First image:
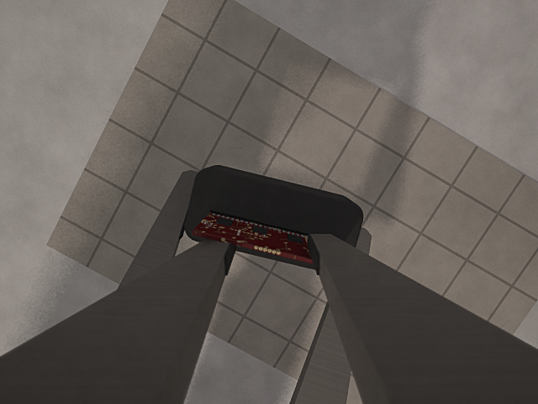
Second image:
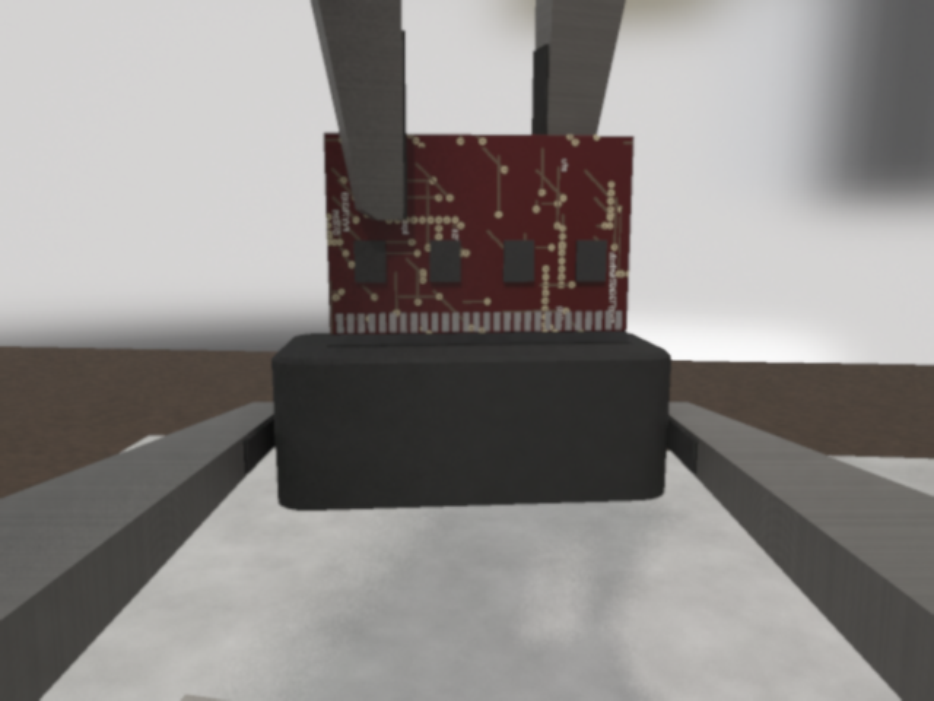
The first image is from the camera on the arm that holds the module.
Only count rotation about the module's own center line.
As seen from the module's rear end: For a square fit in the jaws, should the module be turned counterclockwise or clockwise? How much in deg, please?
counterclockwise, 14 degrees
